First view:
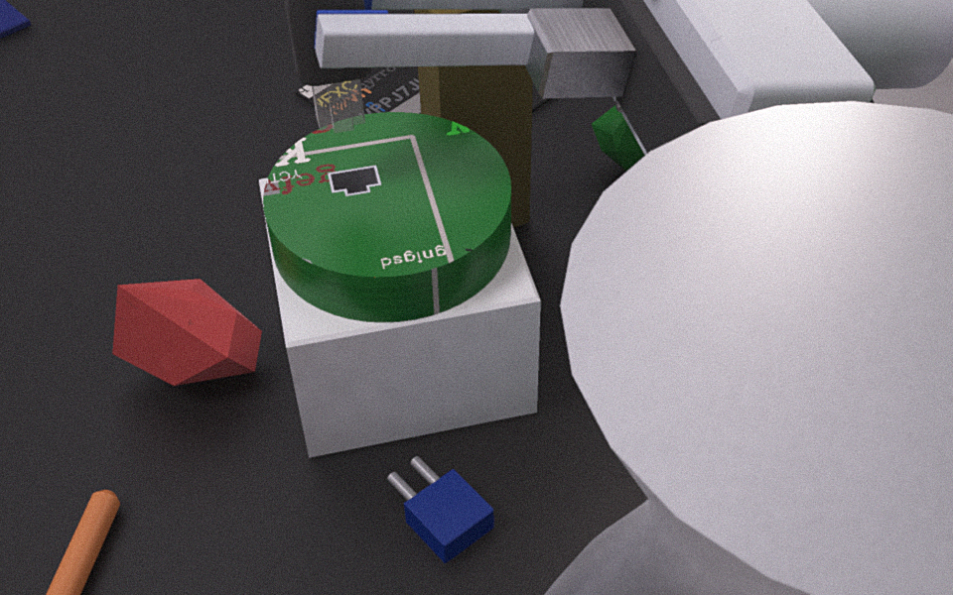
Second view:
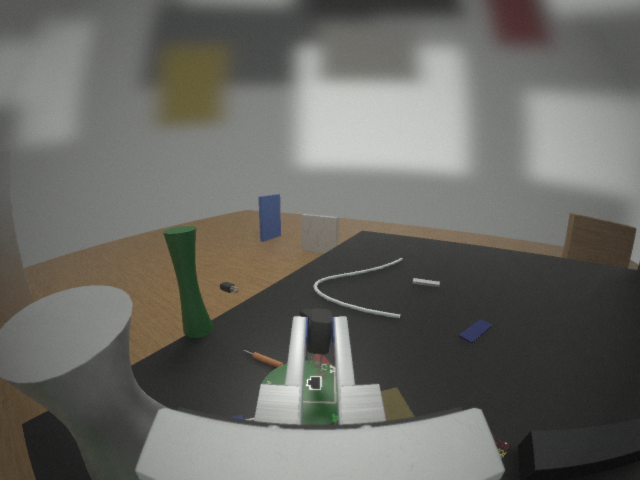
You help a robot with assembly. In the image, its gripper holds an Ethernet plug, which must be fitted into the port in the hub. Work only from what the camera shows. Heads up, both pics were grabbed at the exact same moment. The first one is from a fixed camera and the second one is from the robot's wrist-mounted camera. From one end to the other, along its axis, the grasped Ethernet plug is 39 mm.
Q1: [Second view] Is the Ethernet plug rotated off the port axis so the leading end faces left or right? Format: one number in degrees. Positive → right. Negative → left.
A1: -5.3

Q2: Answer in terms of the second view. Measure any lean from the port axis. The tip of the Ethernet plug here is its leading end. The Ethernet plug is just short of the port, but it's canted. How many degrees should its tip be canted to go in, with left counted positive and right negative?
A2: -5.3°

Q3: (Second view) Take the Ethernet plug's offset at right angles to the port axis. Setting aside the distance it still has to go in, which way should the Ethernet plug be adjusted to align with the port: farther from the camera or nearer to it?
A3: Nearer

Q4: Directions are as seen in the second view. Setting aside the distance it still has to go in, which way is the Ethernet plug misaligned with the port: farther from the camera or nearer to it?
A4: Farther

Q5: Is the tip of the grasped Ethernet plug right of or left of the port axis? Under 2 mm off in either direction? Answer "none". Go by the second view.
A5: none

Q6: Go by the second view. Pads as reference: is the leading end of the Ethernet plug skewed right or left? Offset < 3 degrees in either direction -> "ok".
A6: left

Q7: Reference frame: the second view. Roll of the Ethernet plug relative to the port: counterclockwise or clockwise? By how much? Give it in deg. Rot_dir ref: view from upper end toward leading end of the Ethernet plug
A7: 1.6 degrees counterclockwise
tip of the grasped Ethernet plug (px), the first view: (340, 120)
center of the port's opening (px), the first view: (354, 179)
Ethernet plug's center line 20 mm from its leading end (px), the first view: (331, 51)
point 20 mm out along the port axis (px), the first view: (347, 119)
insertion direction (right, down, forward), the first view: [0.02, 0.69, 0.73]
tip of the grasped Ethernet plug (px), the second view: (315, 362)
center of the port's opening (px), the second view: (315, 382)
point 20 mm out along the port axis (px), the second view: (315, 363)
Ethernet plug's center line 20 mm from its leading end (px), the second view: (318, 340)
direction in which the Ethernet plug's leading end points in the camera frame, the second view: [-0.10, 0.96, 0.26]
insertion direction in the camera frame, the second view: [0.00, 0.97, 0.26]
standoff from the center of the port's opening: 19.8 mm
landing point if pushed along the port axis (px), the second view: (315, 381)
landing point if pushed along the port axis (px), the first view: (348, 179)
